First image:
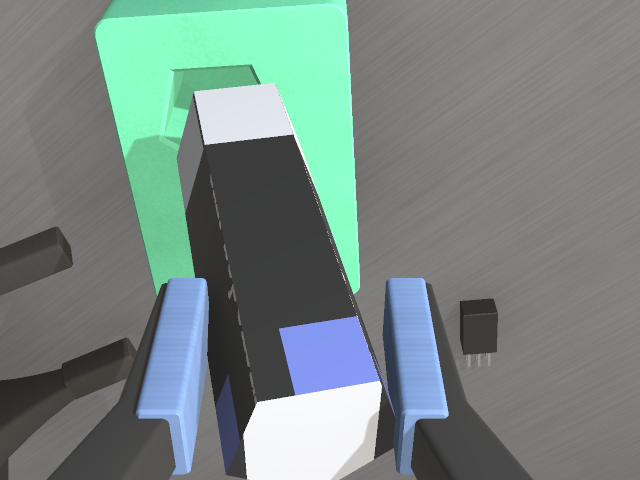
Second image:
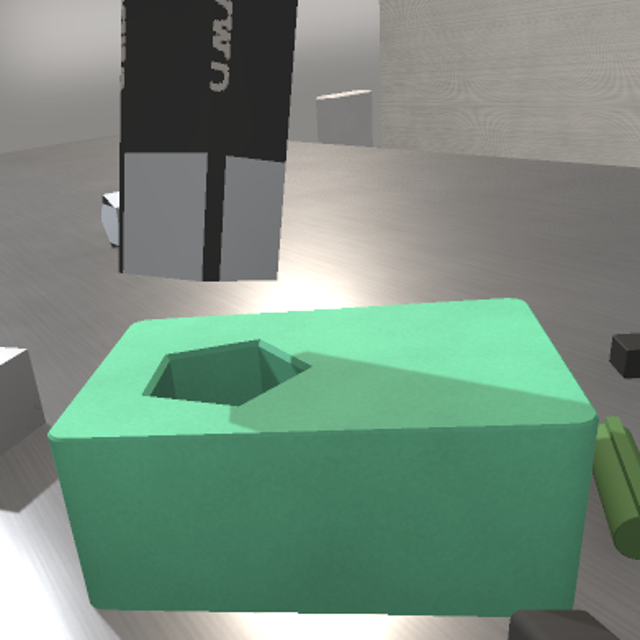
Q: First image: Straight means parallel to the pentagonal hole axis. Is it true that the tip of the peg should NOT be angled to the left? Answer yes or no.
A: yes
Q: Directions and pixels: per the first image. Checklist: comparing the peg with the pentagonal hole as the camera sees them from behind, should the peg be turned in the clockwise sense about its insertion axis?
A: No
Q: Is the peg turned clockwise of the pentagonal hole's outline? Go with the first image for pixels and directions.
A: Yes.
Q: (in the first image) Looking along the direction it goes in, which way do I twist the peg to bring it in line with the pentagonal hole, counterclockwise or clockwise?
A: Twist it 4° counterclockwise.
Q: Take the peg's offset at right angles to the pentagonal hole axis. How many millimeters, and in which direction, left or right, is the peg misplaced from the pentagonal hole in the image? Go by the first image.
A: 5.1 mm, right
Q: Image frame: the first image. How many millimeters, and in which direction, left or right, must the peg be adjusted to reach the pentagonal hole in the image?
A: 5.1 mm, left
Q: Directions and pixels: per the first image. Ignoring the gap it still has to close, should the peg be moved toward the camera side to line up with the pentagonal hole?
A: No
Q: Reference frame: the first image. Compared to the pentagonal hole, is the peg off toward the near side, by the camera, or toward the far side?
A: Toward the near side, 5.8 mm.
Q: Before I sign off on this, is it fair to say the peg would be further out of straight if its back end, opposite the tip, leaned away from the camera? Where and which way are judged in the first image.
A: Yes
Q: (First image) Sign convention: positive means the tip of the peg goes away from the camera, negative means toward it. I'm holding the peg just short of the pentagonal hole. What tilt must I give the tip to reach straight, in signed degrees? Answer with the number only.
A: 4
